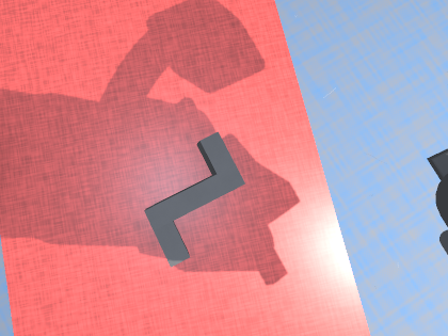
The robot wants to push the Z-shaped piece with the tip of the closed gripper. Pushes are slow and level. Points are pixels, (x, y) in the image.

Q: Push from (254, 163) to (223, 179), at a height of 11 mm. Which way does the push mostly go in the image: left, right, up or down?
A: left

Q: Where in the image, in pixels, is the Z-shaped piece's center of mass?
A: (193, 196)

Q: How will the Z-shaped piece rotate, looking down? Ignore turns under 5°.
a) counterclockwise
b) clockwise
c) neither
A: c
